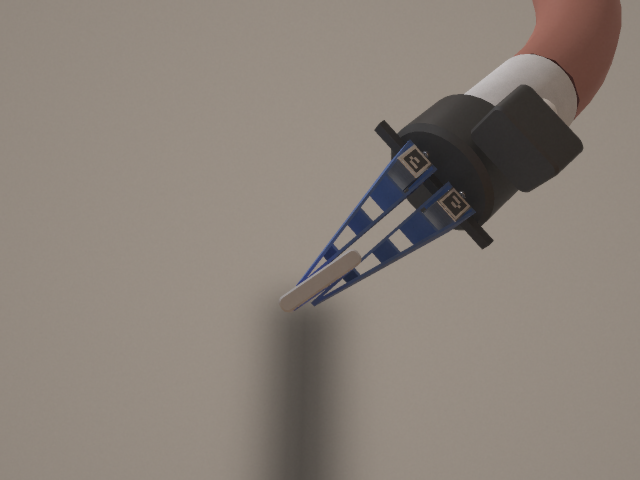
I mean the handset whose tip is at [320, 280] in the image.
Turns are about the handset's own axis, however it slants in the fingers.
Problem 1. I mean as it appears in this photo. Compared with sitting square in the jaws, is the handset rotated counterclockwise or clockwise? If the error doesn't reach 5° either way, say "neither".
Clockwise
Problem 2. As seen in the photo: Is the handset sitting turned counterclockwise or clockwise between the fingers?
Clockwise
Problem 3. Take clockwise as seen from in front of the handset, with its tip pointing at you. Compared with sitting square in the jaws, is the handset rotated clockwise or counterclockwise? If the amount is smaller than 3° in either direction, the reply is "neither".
Clockwise
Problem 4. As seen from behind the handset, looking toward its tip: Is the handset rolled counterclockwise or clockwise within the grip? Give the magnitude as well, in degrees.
Counterclockwise, 7°
